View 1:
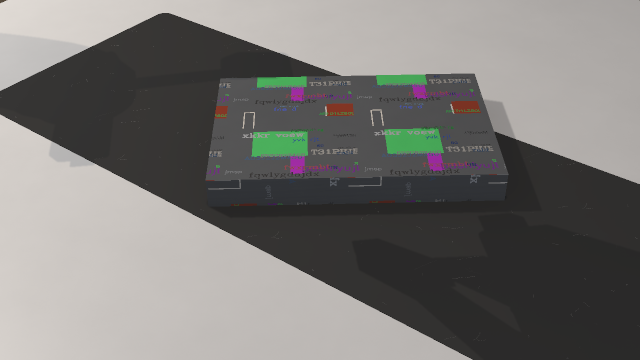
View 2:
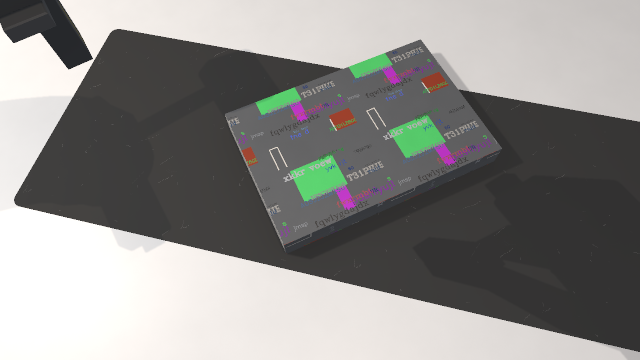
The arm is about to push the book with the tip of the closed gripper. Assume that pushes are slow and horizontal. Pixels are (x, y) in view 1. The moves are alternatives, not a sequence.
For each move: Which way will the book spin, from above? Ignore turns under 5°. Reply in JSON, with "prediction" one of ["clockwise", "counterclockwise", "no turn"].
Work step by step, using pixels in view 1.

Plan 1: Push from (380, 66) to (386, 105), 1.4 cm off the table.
Center of mass: (351, 134)
Looking along the push, its line passes 2.9 cm left of the center of mass.
Pushing on the left turns it clockwise.
Answer: {"prediction": "clockwise"}

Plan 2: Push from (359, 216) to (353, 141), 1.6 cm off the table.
Center of mass: (351, 134)
The line of the push goes through the center of mass.
That leaves almost no lever to turn it.
Answer: {"prediction": "no turn"}

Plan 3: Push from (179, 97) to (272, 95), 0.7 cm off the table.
Center of mass: (351, 134)
Looking along the push, its line passes 6.7 cm left of the center of mass.
Pushing on the left turns it clockwise.
Answer: {"prediction": "clockwise"}

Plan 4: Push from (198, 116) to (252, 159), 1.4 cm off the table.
Center of mass: (351, 134)
Looking along the push, its line passes 8.0 cm right of the center of mass.
Pushing on the right turns it counterclockwise.
Answer: {"prediction": "counterclockwise"}

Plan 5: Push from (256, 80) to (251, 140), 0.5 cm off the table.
Center of mass: (351, 134)
Looking along the push, its line passes 7.7 cm right of the center of mass.
Pushing on the right turns it counterclockwise.
Answer: {"prediction": "counterclockwise"}

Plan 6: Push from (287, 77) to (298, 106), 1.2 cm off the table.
Center of mass: (351, 134)
Looking along the push, its line passes 3.1 cm right of the center of mass.
Pushing on the right turns it counterclockwise.
Answer: {"prediction": "counterclockwise"}
